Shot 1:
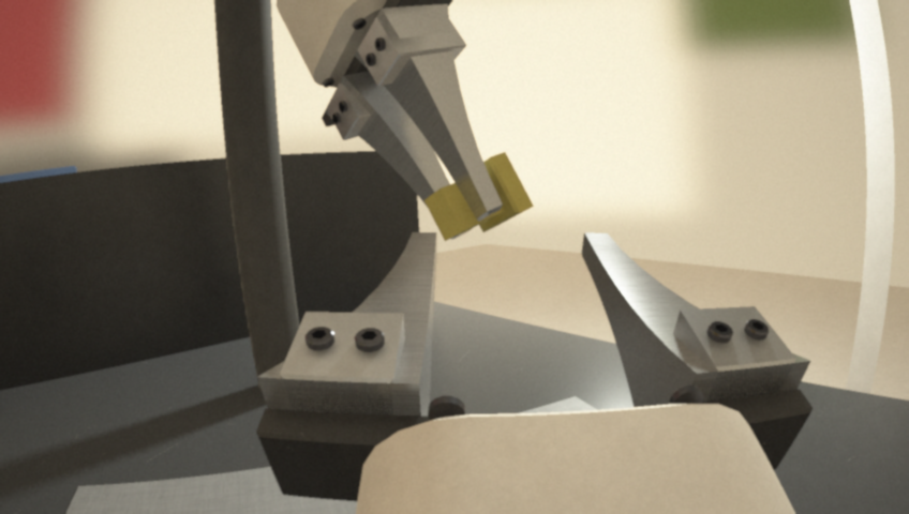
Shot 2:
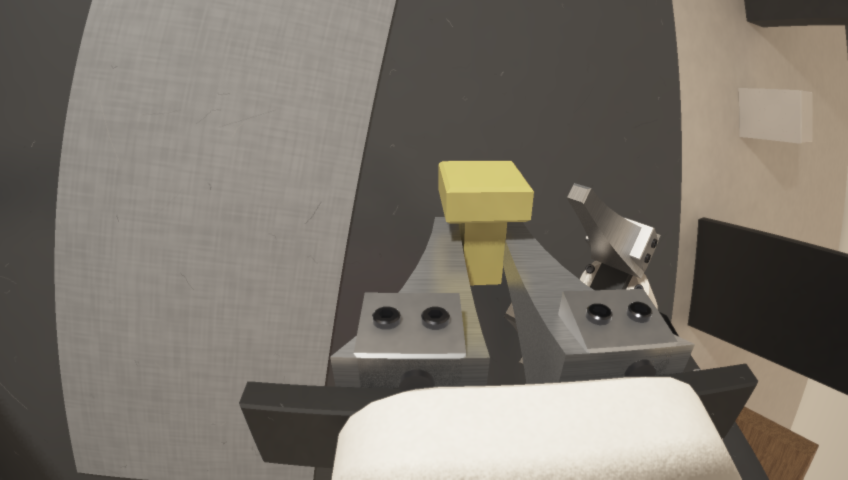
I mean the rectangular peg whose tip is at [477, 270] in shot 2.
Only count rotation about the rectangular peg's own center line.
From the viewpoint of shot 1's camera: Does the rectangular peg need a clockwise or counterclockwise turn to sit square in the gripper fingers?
counterclockwise
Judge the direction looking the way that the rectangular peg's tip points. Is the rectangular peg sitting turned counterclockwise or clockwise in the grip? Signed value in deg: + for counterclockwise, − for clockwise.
3
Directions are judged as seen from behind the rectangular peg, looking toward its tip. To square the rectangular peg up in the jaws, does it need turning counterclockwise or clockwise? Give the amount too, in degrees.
3° clockwise
